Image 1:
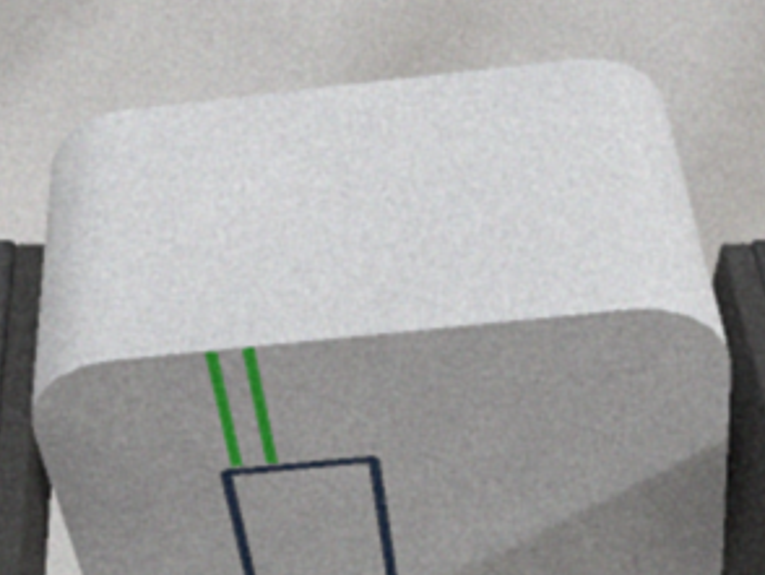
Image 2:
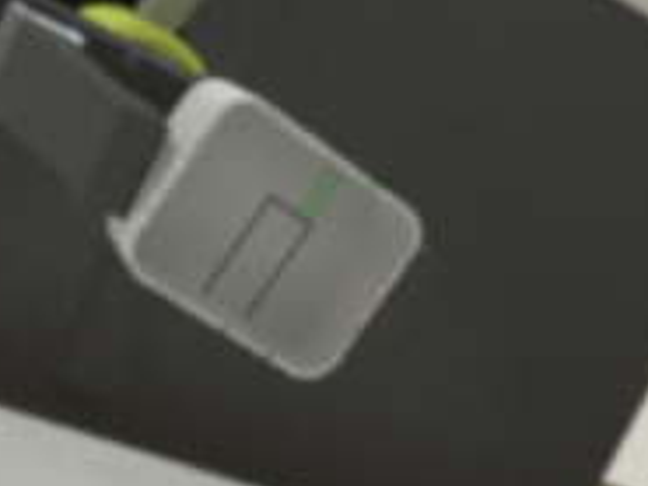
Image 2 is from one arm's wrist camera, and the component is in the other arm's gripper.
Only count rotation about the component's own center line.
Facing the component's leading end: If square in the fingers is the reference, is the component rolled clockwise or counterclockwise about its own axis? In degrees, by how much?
Clockwise, 8.7 deg
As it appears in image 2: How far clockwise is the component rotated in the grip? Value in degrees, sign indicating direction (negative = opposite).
8.7
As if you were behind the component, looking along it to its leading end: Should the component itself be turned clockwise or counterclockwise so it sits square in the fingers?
Clockwise
